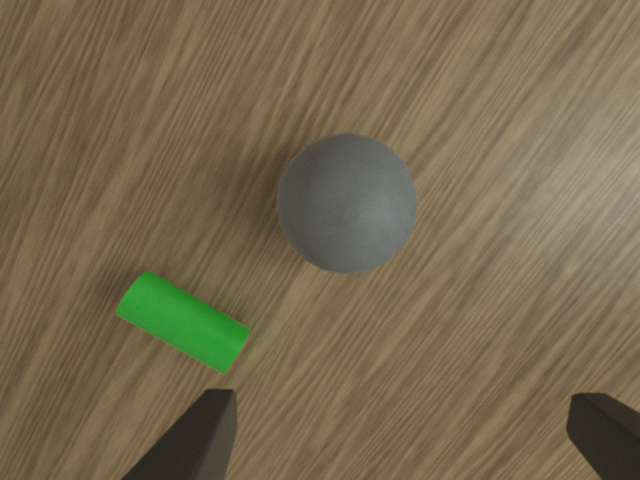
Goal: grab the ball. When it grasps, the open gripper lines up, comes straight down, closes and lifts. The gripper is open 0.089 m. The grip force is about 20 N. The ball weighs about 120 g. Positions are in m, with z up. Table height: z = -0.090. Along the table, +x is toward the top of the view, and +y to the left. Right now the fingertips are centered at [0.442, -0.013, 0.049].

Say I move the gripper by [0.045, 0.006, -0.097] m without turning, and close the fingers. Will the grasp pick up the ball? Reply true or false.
true

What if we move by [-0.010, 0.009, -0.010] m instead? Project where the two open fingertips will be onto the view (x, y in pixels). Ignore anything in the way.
[216, 417] and [512, 420]

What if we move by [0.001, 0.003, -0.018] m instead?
[239, 367] and [518, 370]

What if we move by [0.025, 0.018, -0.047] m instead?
[215, 267] and [448, 269]

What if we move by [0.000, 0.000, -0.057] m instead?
[267, 317] and [478, 319]

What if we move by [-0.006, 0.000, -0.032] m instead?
[258, 363] and [506, 366]
